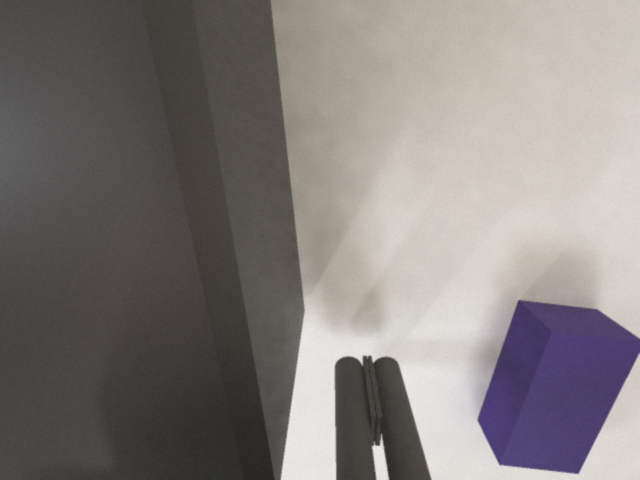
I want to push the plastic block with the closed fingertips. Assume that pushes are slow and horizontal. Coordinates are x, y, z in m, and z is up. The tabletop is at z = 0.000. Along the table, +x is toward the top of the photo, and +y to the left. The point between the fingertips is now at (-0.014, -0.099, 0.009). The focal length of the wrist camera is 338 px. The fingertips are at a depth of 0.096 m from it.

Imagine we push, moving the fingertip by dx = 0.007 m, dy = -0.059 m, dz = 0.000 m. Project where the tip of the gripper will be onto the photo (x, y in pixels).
(583, 351)

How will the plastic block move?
It slides, and turns clockwise by about 45° (seen from above).

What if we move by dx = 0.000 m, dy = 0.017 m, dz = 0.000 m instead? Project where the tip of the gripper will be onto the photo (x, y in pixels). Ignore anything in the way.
(308, 367)

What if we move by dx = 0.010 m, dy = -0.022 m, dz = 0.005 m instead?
(454, 353)

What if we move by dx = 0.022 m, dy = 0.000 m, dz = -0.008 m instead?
(367, 287)

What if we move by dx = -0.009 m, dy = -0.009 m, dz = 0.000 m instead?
(395, 394)

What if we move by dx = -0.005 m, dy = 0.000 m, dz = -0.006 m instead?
(363, 369)
